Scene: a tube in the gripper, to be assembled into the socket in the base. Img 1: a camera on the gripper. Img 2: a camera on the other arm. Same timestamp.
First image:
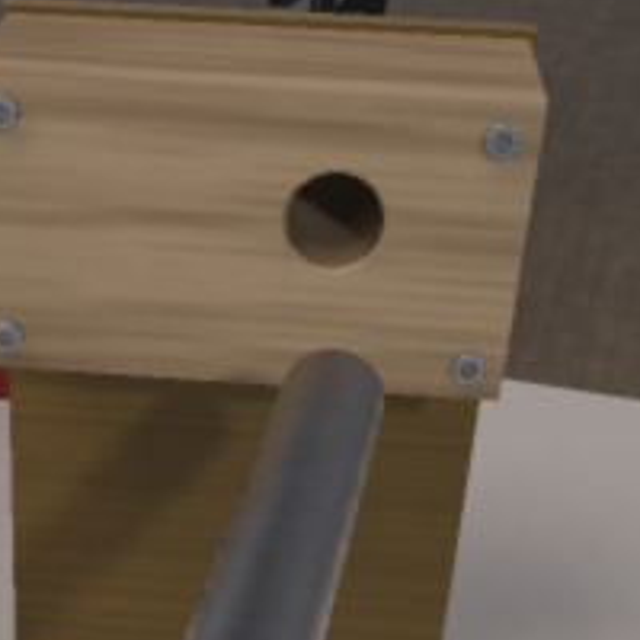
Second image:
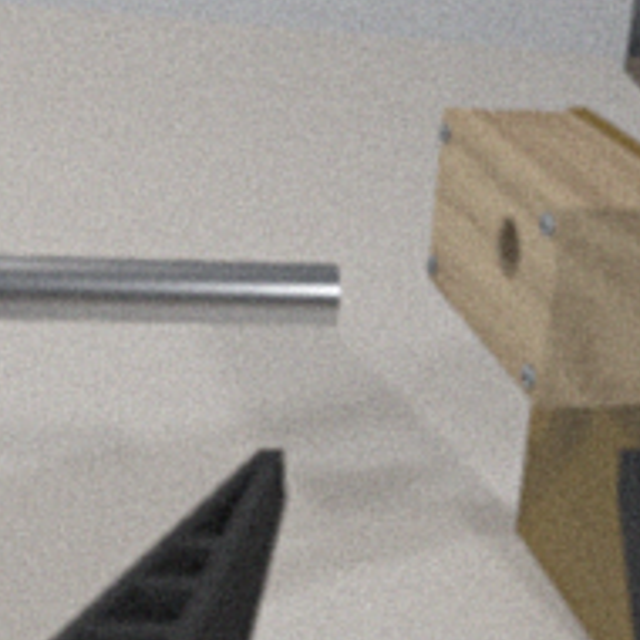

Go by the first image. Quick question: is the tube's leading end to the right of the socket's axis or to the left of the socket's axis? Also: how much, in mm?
Right, 1 mm

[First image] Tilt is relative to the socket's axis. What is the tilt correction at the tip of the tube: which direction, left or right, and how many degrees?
Left, 7°

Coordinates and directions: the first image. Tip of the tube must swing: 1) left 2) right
1

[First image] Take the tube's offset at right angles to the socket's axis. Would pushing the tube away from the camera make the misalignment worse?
Yes

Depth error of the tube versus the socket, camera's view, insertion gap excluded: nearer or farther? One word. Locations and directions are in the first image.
farther
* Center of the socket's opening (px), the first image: [334, 222]
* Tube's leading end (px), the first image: [332, 397]
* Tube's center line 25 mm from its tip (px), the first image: [304, 484]
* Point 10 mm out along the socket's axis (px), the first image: [333, 246]
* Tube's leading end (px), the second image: [336, 295]
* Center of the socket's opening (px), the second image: [507, 250]
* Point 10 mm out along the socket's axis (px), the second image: [466, 250]
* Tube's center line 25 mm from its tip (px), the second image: [221, 292]
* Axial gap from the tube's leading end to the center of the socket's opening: 40 mm
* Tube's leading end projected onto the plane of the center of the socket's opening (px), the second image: [505, 292]
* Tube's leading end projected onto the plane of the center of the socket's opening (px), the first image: [337, 284]

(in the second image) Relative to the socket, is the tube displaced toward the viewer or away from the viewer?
Away from the viewer

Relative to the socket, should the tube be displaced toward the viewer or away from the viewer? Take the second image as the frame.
Toward the viewer

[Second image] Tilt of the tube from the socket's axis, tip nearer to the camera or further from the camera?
Nearer
